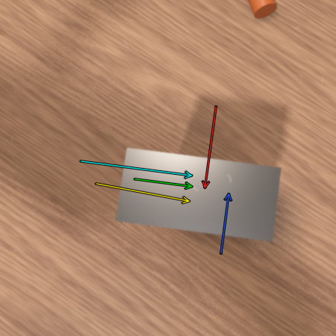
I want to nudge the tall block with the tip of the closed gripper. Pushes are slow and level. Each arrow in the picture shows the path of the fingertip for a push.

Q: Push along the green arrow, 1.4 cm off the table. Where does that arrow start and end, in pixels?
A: From [134, 179] to [191, 186]

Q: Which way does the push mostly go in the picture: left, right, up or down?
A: right

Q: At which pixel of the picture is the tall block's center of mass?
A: [209, 190]

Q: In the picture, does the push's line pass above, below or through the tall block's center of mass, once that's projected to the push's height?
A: Through it

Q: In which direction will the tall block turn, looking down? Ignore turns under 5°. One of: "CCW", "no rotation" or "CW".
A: no rotation
